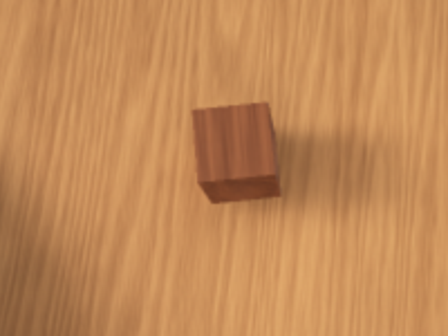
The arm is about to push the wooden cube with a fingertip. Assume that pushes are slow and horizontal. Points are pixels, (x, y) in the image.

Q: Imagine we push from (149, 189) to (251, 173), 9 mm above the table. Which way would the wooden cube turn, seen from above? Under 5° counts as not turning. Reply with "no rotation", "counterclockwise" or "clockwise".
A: counterclockwise
